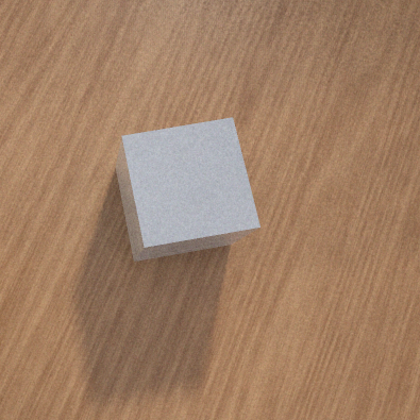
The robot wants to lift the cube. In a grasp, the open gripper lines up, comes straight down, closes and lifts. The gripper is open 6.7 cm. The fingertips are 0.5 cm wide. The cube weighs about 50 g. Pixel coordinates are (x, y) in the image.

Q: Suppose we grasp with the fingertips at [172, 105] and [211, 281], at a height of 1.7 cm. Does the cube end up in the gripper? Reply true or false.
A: true
